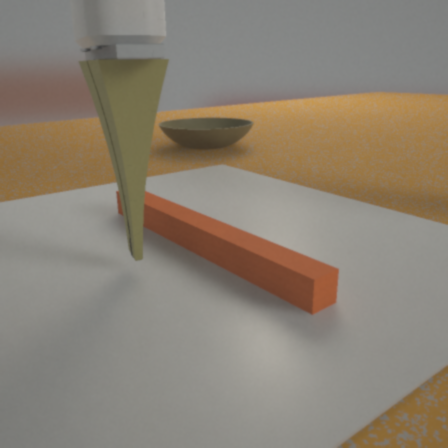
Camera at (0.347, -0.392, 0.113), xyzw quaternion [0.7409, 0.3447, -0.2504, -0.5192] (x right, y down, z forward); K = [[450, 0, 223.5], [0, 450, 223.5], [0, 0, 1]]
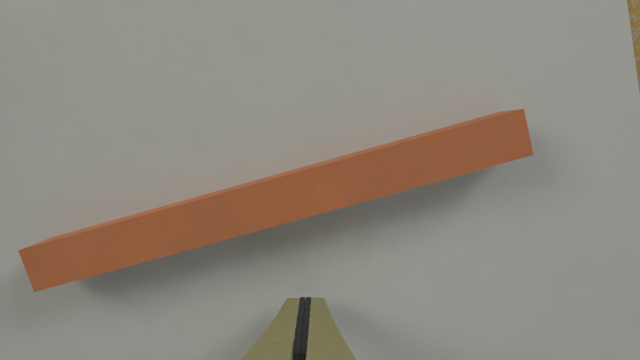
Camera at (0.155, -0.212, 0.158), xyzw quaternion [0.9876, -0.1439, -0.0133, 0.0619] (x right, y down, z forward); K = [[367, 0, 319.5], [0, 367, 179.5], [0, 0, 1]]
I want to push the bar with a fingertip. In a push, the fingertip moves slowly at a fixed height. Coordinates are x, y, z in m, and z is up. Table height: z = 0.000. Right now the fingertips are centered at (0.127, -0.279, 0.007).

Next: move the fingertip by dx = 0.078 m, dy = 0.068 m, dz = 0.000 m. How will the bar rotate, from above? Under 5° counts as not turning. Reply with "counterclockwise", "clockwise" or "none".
counterclockwise

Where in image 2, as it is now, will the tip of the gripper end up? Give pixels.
(443, 94)
